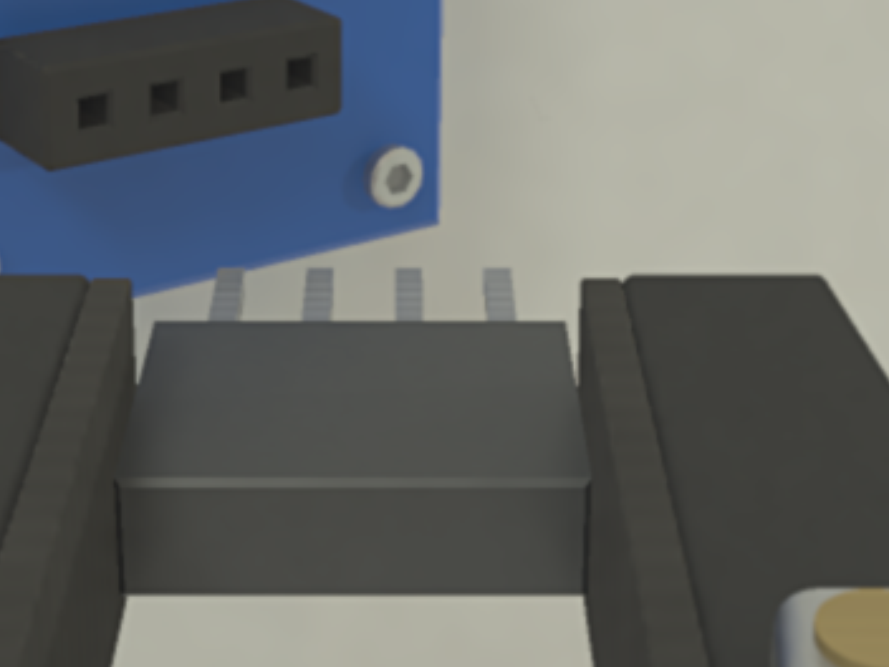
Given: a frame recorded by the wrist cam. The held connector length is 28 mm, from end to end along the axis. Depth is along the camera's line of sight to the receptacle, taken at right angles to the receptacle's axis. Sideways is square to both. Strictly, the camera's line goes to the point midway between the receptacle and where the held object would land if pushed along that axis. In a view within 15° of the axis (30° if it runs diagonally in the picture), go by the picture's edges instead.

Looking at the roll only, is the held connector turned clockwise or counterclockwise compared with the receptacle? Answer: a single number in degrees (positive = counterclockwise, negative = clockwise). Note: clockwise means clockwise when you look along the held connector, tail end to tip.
1

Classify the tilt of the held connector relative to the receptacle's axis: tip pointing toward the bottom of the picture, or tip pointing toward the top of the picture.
Up

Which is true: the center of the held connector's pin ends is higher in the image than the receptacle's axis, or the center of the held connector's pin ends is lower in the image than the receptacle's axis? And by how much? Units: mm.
Lower, 5.2 mm

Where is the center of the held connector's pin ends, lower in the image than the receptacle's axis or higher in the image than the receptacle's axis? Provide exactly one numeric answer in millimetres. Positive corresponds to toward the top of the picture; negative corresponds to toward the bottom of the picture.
-5.2

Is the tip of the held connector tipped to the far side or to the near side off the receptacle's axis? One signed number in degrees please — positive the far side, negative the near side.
28

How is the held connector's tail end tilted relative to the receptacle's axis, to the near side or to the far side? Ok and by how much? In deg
Near side, 28°

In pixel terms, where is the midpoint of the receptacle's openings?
(201, 92)

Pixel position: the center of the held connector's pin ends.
(364, 279)

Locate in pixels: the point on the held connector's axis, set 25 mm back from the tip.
(354, 505)

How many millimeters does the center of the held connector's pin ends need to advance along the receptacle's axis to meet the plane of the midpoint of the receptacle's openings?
20.6 mm

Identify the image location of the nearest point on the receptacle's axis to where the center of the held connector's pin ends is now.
(379, 183)
